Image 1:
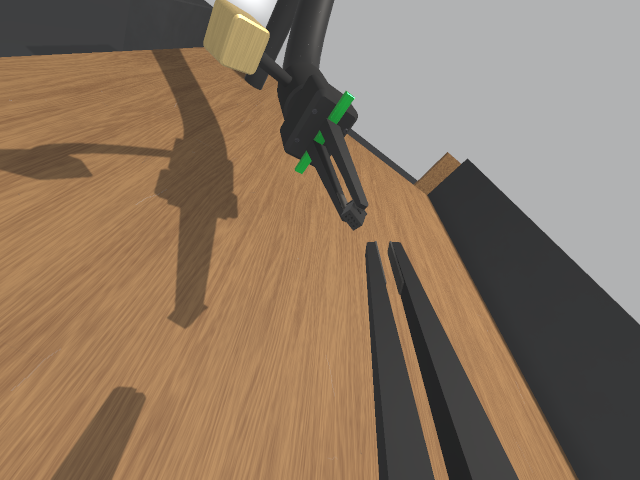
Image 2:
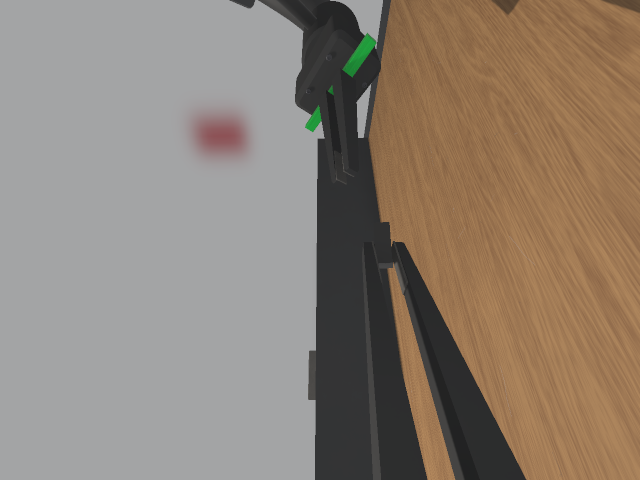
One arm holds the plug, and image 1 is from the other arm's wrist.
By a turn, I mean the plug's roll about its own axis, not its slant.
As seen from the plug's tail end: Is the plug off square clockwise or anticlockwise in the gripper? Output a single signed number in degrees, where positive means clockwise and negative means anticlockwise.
-13
